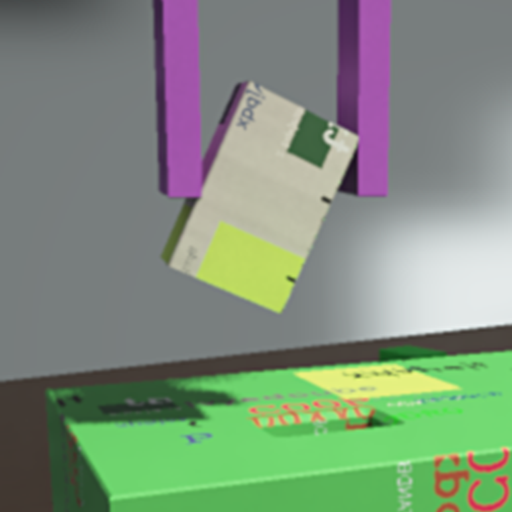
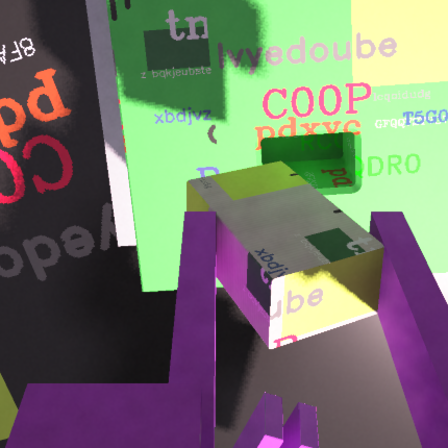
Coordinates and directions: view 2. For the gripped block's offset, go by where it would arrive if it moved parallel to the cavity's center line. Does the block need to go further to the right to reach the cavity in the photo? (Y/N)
Y

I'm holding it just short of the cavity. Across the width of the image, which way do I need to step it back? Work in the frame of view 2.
To the right.

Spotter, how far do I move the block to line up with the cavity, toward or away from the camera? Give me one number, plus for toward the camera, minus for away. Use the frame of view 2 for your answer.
-4.9 mm

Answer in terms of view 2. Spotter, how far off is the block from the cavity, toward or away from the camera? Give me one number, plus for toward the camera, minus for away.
+4.9 mm

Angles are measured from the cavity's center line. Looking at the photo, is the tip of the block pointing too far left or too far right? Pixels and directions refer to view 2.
It's pointing too far left.

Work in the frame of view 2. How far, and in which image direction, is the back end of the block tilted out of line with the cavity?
24° to the right

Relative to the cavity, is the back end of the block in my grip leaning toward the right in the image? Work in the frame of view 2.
Yes

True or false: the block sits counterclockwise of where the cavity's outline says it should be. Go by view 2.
False.

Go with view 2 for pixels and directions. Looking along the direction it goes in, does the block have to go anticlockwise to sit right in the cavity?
Yes

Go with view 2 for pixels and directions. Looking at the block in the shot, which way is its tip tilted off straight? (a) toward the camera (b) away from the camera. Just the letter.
a

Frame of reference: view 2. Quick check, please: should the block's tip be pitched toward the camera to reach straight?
No
